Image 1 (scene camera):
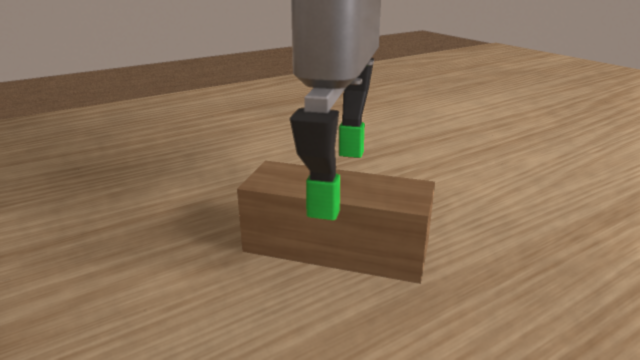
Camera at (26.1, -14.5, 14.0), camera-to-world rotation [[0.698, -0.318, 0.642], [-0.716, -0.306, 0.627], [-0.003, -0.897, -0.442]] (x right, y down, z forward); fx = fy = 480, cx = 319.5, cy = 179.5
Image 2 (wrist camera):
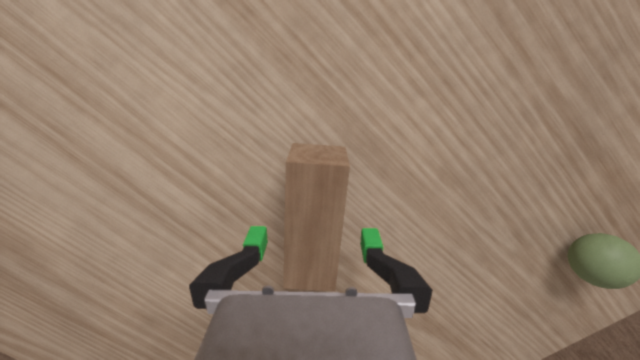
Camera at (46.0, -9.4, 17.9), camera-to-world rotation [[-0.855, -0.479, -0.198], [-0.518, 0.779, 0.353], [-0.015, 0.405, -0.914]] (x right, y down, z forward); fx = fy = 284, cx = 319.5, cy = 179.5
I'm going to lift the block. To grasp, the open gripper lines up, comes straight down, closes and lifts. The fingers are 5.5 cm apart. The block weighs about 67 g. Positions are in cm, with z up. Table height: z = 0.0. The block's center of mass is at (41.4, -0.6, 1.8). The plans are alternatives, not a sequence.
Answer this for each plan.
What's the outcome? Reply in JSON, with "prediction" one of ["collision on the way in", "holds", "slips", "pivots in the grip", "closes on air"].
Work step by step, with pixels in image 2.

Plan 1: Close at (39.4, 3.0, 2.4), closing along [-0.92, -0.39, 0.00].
Open fingertips: (272, 268) and (350, 278)
Their height above the table: 2.4 cm
Way in: clear.
The fingers overlap it by 1.2 cm from their tips.
Width at the pads: 3.4 cm
Once gripped, the pads press on it head-on.
Weight: about 67 g
Center of mass: (314, 217), 4.3 cm horizontally from the middle of where it's gripped
The pads can hold that.
Answer: {"prediction": "holds"}

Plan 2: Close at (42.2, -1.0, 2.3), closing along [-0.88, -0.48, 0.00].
Open fingertips: (262, 209) and (349, 213)
Their height above the table: 2.3 cm
Way in: clear.
The fingers overlap it by 1.3 cm from their tips.
Width at the pads: 3.4 cm
Once gripped, the pads press on it head-on.
Weight: about 67 g
Center of mass: (314, 217), 0.8 cm horizontally from the middle of where it's gripped
The pads can hold that.
Answer: {"prediction": "holds"}

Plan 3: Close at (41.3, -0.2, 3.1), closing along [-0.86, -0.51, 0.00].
Open fingertips: (267, 234) and (355, 235)
Their height above the table: 3.1 cm
Way in: clear.
The fingers overlap it by 0.5 cm from their tips.
Width at the pads: 3.4 cm
Once gripped, the pads press on it head-on.
Weight: about 67 g
Center of mass: (314, 217), 0.5 cm horizontally from the middle of where it's gripped
The pads can hold that.
Answer: {"prediction": "holds"}
